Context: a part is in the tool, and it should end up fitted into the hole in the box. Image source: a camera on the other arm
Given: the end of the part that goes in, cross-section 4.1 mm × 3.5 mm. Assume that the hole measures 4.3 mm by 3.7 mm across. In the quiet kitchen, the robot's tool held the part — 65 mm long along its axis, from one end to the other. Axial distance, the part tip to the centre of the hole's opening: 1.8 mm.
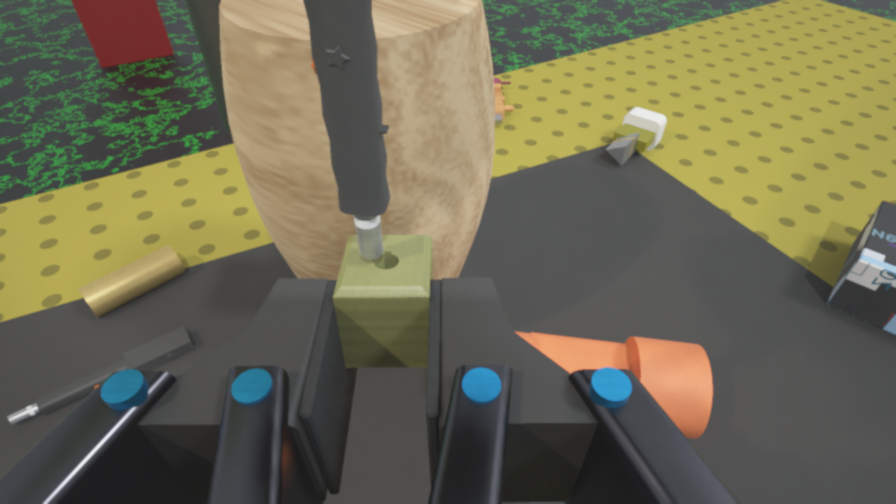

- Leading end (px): (371, 251)
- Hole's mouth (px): (386, 261)
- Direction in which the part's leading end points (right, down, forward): [-0.01, 0.70, 0.71]
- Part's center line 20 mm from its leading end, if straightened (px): (356, 123)
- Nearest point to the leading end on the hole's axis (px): (385, 251)
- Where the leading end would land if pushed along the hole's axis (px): (372, 261)
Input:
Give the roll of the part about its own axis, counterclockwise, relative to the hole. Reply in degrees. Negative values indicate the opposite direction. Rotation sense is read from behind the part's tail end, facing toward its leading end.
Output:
-7
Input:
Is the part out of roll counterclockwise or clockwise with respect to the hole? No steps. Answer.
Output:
Clockwise
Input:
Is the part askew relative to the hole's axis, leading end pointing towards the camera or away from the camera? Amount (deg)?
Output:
8 degrees away
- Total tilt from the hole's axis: 8 degrees
